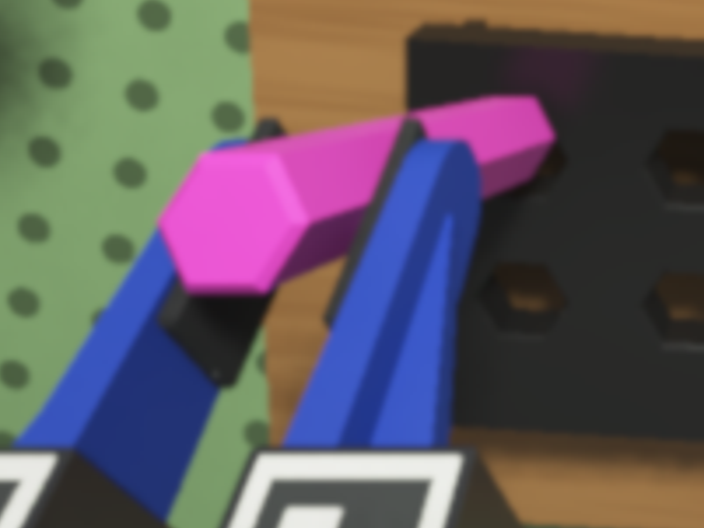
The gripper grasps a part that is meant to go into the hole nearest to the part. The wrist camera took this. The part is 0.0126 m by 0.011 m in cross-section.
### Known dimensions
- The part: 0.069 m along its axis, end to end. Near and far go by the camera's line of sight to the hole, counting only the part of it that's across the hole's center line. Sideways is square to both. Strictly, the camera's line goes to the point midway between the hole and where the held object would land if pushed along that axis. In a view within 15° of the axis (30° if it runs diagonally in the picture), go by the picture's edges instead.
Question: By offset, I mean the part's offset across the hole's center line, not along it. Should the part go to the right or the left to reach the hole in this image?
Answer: The right
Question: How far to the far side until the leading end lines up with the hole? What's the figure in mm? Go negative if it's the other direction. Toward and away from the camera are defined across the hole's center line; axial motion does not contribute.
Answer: +3.9
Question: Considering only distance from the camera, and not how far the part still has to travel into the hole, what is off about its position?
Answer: It is too close to the camera
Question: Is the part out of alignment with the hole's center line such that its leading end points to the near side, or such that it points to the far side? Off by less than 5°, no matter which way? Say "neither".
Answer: Far side
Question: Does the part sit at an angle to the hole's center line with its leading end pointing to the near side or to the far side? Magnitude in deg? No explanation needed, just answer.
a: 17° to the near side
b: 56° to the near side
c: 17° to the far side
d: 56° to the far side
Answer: c
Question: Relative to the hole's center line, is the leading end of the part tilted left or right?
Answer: Right
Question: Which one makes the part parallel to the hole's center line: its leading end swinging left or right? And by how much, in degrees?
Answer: 11° left
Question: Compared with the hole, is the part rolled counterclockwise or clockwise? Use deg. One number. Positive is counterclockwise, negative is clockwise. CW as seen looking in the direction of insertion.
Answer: +3
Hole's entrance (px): [520, 159]
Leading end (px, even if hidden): [512, 137]
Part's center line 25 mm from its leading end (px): [441, 158]
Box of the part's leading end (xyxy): [476, 104, 547, 170]
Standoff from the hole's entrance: 2.9 mm
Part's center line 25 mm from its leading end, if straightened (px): [438, 231]
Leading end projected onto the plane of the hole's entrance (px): [519, 128]
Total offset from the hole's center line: 4.9 mm
